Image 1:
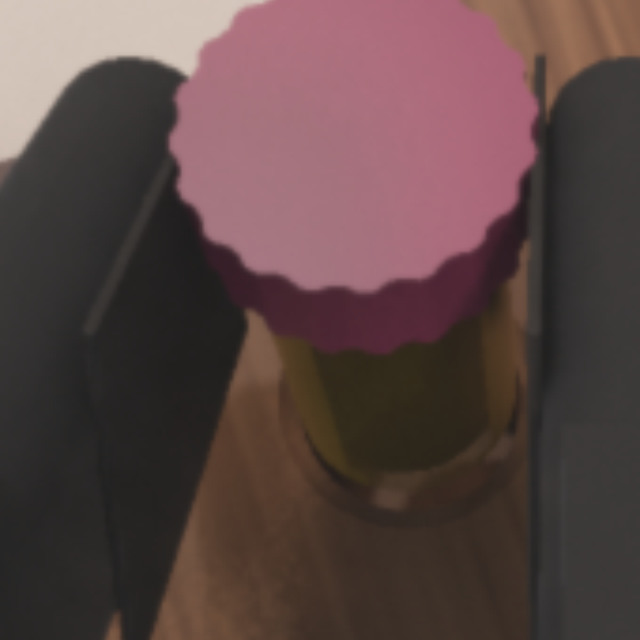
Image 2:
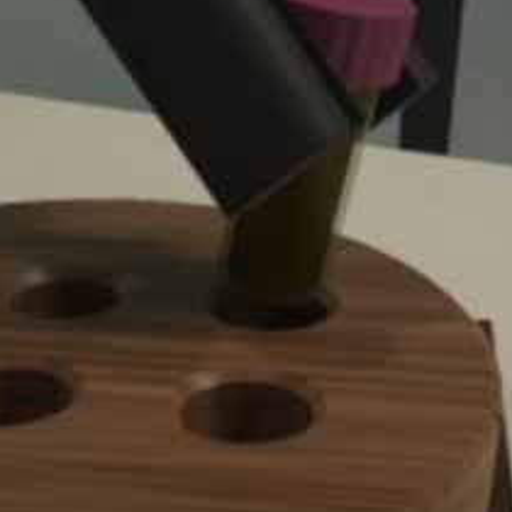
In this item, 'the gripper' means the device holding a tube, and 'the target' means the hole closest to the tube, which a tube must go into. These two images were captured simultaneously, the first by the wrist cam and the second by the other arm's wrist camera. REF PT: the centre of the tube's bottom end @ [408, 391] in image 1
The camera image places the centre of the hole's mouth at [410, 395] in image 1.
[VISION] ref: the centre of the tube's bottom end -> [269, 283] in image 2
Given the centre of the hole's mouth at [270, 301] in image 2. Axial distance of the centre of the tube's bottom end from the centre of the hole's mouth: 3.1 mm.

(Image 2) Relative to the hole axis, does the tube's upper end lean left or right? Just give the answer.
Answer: right

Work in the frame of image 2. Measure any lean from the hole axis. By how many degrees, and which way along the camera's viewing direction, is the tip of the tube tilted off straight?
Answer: 2.4° away from the camera

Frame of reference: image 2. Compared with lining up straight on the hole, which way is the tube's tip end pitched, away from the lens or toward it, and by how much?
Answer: Away from the lens, 2.4°
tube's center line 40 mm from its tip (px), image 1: [362, 164]
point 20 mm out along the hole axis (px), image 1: [401, 348]
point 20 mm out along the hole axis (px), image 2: [273, 181]
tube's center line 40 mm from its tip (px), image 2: [329, 30]
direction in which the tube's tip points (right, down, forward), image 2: [-0.16, 0.80, 0.58]
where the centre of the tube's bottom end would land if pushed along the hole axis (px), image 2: [269, 301]
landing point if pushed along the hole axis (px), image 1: [409, 398]

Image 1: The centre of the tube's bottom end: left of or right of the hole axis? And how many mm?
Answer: 0 mm
